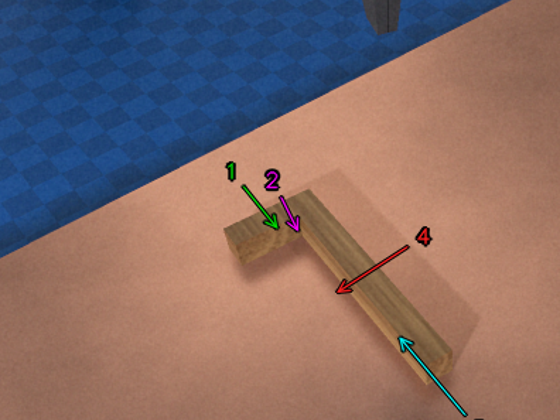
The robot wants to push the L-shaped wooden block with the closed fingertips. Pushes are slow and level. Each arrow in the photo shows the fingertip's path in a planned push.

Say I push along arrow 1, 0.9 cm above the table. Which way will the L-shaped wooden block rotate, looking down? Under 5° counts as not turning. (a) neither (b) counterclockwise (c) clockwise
a
